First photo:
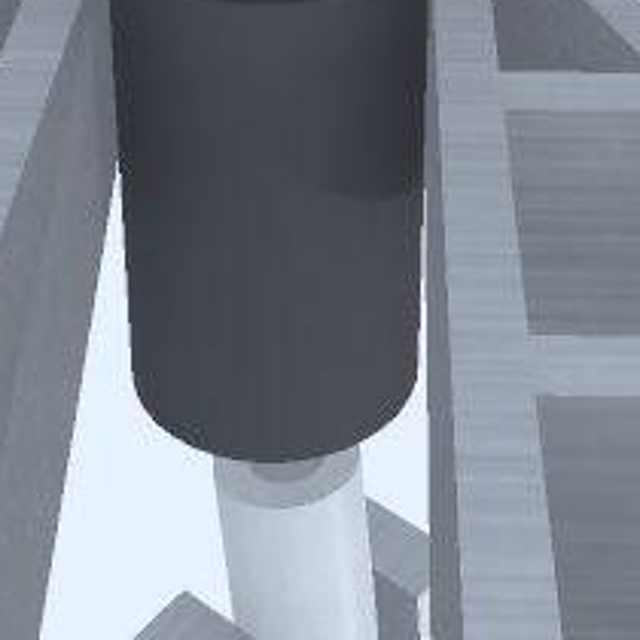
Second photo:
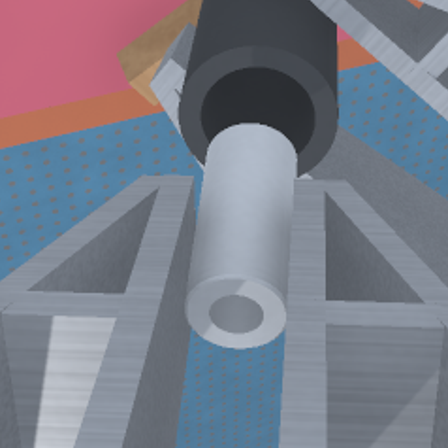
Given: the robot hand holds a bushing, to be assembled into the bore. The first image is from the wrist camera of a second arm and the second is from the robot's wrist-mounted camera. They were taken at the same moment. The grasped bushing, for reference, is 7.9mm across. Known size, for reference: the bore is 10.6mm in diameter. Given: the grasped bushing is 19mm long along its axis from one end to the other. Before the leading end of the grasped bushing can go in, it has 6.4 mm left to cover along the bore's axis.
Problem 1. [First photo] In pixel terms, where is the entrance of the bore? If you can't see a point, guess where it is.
(275, 360)
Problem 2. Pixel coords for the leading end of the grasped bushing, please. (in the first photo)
(286, 457)
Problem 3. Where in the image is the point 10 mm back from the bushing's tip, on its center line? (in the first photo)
(303, 601)
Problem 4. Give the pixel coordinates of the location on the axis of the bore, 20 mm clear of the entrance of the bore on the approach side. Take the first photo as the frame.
(280, 638)
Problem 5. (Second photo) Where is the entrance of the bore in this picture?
(258, 118)
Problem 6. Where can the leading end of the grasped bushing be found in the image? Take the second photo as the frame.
(251, 160)
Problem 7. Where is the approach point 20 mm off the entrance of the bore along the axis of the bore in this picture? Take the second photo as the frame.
(244, 248)
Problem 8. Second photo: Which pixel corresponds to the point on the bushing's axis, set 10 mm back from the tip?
(244, 236)
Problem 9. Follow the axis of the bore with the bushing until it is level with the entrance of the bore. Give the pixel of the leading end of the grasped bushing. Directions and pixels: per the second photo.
(255, 123)
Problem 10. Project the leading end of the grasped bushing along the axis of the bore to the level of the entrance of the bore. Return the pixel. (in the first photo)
(285, 362)
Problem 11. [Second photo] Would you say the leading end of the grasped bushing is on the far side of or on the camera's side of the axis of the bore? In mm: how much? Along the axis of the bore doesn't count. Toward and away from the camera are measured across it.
0.5 mm to the far side
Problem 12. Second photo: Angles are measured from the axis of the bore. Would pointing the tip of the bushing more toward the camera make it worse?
Yes
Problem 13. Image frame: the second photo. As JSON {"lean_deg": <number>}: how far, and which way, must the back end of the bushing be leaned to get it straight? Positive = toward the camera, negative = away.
{"lean_deg": 6}
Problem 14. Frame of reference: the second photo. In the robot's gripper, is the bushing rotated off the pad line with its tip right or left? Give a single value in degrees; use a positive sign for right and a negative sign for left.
0
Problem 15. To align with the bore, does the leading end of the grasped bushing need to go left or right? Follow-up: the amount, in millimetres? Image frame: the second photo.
0.2 mm right
